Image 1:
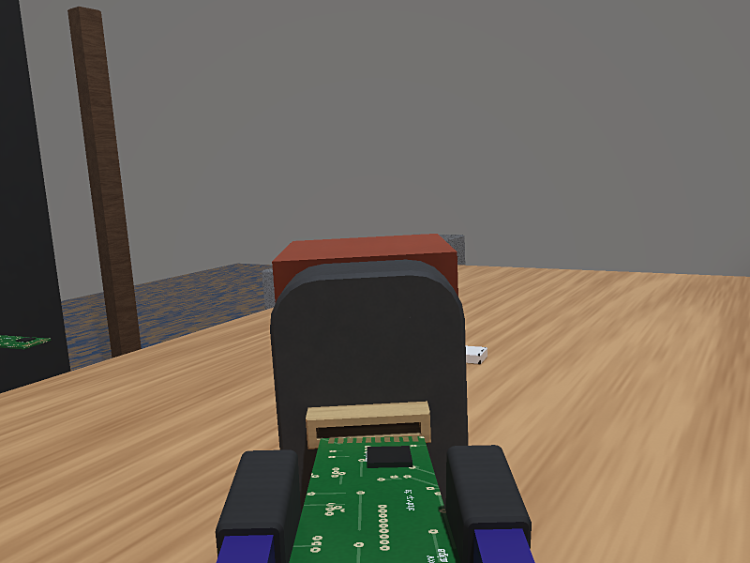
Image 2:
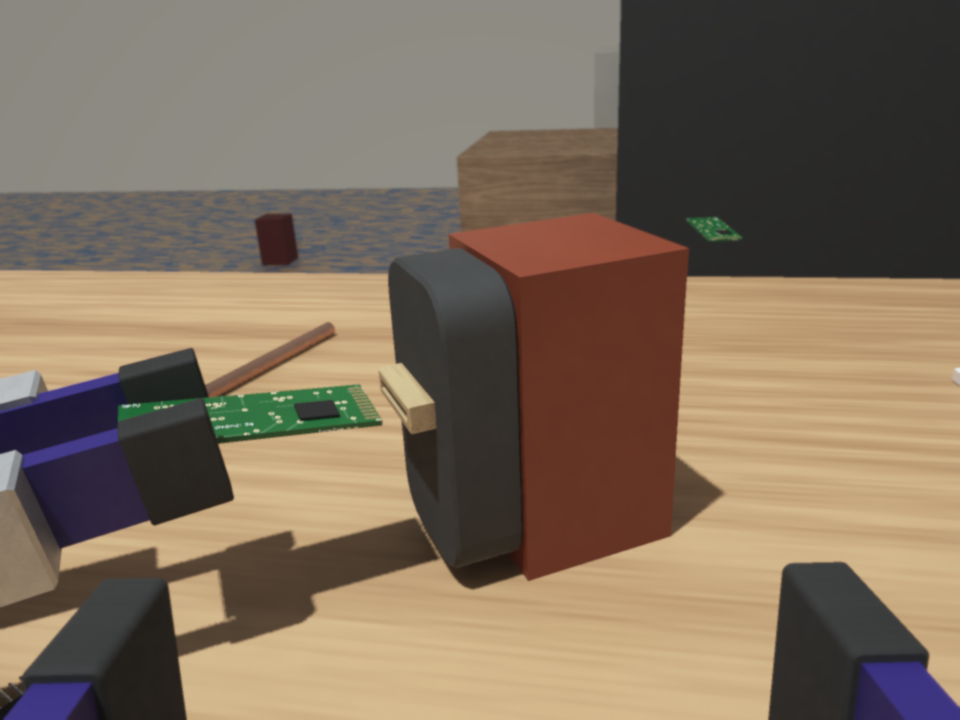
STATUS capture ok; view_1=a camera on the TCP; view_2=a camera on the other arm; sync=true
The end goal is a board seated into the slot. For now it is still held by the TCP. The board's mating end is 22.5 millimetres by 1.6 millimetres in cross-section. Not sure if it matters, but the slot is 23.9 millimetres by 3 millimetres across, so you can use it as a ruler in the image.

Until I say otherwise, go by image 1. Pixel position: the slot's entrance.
(368, 431)
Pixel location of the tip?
(372, 440)
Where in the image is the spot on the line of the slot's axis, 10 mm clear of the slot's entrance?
(368, 450)
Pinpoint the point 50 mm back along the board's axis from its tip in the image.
(374, 547)
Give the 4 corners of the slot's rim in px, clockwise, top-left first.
(315, 427), (420, 422), (421, 434), (316, 440)
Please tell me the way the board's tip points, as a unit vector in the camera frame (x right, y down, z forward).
[-0.01, -0.05, 1.00]
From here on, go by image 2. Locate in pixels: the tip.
(370, 403)
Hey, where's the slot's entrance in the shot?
(393, 399)
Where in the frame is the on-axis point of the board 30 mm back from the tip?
(253, 415)
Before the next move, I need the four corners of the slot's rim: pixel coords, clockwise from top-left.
(380, 377), (406, 412), (407, 423), (381, 387)
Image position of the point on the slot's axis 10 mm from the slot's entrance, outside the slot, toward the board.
(356, 407)
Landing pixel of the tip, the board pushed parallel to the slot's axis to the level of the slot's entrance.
(394, 398)
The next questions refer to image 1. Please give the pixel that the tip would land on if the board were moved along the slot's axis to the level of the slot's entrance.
(371, 428)
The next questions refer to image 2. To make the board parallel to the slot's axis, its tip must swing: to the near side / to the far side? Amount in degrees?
Near side, 3°
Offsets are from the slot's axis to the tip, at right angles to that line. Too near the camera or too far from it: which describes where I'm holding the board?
Too near the camera.
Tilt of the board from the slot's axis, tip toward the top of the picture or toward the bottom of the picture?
Down
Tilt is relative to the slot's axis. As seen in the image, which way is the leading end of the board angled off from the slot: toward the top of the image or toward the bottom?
bottom
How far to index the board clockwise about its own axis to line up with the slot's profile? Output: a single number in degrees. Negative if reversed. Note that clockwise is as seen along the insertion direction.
-2
